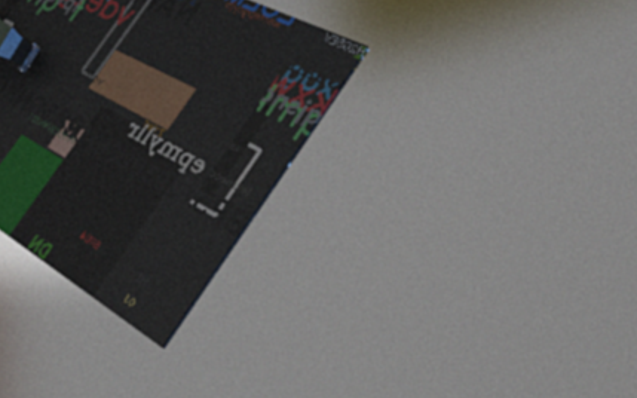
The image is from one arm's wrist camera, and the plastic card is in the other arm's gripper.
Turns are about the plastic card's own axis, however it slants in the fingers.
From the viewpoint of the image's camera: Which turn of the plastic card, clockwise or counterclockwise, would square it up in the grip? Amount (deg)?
Counterclockwise, 7°

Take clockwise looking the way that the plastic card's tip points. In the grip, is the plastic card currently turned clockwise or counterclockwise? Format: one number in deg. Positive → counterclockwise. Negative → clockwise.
+7
